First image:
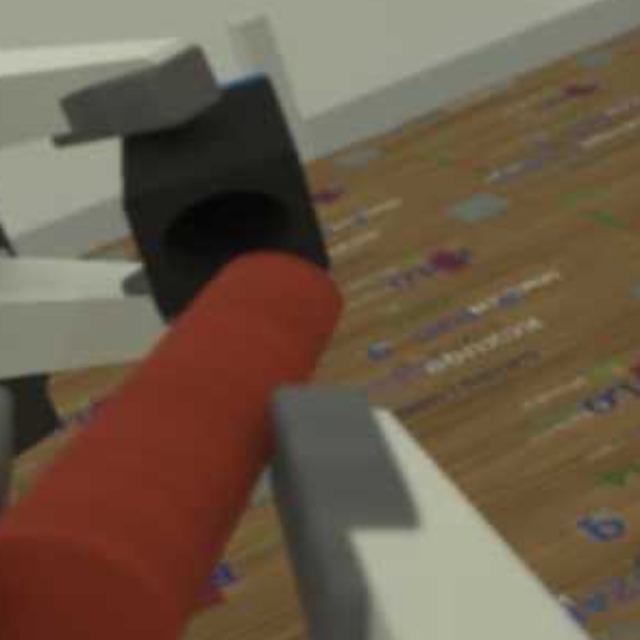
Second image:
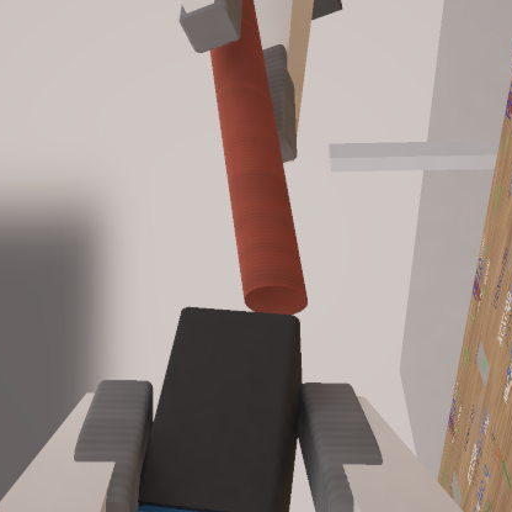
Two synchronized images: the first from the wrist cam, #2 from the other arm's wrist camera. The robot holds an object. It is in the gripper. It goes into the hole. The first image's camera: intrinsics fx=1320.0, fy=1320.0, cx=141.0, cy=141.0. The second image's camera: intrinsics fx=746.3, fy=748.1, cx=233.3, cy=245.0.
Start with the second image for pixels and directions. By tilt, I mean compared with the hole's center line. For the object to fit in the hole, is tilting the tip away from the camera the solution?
No
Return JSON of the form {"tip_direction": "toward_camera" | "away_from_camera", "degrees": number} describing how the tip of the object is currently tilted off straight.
{"tip_direction": "away_from_camera", "degrees": 12}
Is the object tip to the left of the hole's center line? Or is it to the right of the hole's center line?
Right
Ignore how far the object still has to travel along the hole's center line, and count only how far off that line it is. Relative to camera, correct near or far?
Near
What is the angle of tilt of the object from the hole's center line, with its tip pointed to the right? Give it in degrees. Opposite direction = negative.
16
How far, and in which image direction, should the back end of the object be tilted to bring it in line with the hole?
16° to the right
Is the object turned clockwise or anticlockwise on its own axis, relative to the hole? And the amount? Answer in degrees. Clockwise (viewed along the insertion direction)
Clockwise, 25°
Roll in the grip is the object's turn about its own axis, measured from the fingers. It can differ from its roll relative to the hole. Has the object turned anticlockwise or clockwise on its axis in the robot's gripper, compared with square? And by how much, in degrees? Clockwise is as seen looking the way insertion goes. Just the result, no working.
Clockwise, 8°
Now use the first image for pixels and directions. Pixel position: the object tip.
(279, 295)
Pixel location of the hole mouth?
(227, 236)
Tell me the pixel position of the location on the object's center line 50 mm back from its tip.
(150, 484)
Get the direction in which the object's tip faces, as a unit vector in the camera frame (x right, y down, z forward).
[0.29, -0.16, 0.94]
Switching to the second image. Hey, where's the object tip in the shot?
(276, 301)
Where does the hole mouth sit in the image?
(245, 351)
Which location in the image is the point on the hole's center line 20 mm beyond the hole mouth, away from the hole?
(263, 249)
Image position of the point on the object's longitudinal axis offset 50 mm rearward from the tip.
(238, 64)
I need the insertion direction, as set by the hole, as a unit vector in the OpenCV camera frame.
[-0.16, 0.75, -0.64]
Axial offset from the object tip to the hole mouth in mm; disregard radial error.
12.4 mm
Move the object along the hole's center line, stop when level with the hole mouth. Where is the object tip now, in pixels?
(266, 368)
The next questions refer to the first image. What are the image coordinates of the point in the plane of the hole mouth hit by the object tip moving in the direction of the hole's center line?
(267, 248)
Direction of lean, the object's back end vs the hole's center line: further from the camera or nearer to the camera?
Nearer
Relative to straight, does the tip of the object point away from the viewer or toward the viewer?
away
